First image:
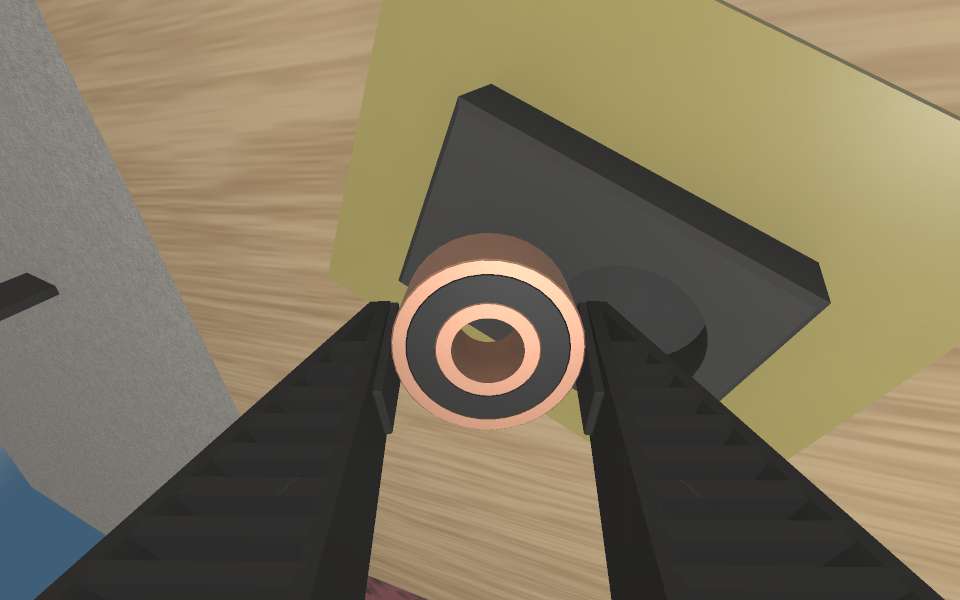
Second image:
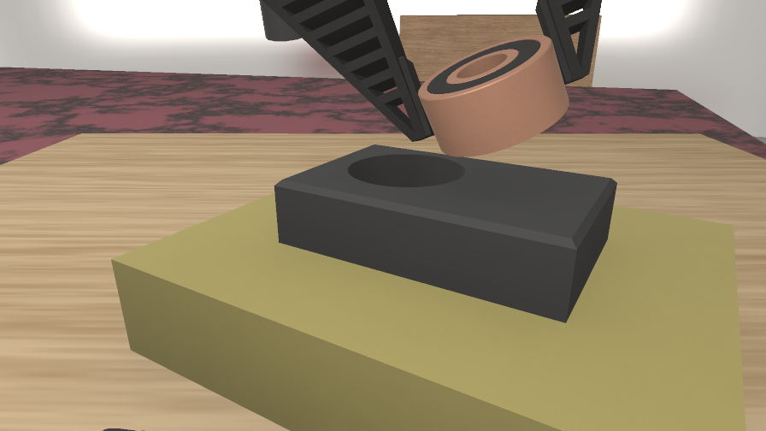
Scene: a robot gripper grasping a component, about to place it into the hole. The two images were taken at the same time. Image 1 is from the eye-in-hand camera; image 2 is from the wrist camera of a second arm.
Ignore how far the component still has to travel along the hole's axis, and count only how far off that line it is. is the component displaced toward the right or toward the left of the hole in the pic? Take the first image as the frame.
toward the left
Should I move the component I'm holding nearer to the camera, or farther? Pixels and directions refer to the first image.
I should move it farther.
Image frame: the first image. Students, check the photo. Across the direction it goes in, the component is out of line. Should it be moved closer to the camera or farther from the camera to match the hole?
Farther
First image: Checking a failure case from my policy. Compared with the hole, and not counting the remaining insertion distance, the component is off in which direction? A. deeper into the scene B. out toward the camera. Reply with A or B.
B
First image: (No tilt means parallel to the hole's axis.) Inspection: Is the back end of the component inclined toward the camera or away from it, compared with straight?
The back end is inclined 17° toward the camera.
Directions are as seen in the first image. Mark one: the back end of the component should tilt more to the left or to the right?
left
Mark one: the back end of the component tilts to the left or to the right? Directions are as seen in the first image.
right
